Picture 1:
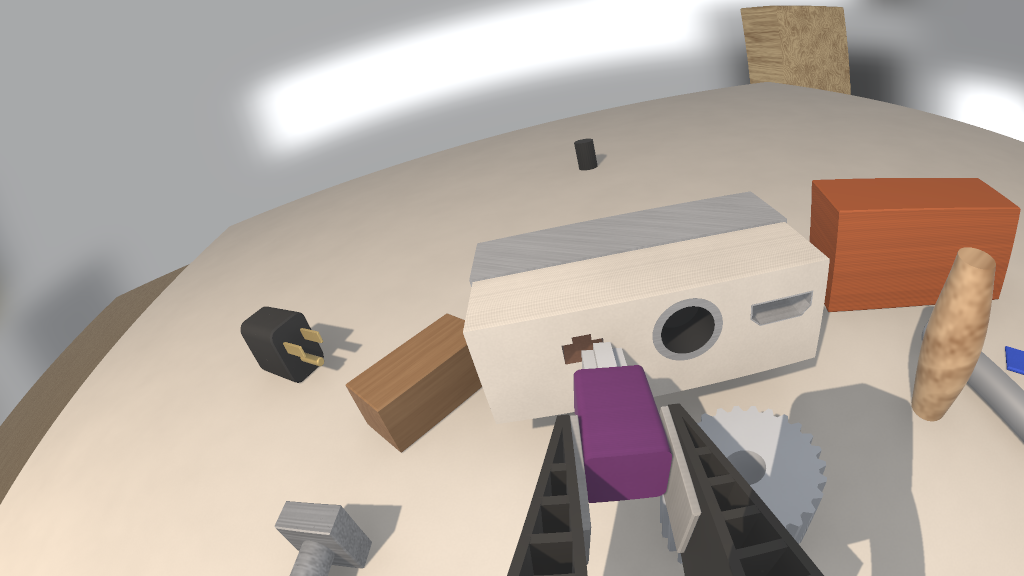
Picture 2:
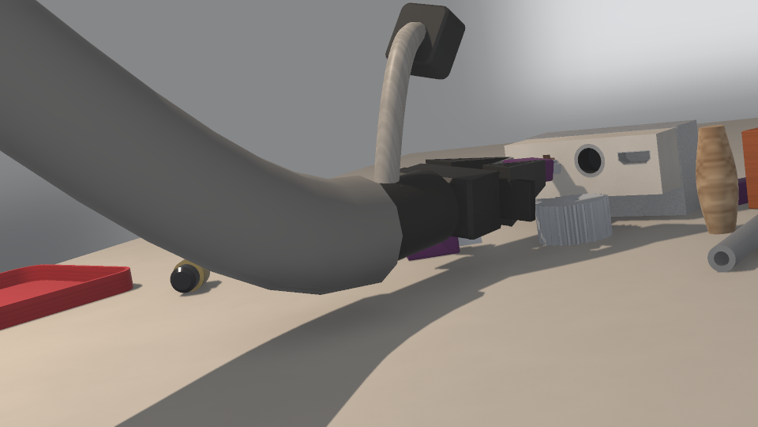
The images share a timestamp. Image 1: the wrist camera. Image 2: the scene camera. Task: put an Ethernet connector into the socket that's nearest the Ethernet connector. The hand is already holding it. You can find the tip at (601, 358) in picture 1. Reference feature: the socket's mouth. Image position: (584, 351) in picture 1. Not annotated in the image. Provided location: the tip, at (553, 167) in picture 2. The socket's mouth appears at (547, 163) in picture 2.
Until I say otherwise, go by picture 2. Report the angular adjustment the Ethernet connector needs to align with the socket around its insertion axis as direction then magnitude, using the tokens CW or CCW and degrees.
CCW 8
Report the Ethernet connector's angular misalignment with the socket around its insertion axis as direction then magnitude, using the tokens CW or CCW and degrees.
CW 8
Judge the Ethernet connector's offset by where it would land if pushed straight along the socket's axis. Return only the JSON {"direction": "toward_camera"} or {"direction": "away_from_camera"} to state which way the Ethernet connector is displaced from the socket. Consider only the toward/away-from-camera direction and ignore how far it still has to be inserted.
{"direction": "toward_camera"}
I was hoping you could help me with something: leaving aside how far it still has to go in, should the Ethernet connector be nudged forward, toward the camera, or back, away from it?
back
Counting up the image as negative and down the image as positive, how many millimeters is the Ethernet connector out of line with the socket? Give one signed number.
+4 mm
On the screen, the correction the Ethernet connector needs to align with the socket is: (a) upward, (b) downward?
(a) upward
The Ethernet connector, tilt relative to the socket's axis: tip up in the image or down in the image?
Down
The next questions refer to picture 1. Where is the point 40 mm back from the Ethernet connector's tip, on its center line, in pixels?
(622, 454)
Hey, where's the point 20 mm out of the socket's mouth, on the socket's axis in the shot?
(592, 398)
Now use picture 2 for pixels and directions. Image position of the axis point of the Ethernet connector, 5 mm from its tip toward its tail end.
(549, 168)
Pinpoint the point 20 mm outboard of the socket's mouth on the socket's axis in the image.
(531, 168)
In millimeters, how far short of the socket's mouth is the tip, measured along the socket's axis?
1 mm
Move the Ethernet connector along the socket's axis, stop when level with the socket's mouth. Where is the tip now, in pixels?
(554, 167)
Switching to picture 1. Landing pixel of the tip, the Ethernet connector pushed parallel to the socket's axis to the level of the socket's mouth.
(601, 356)
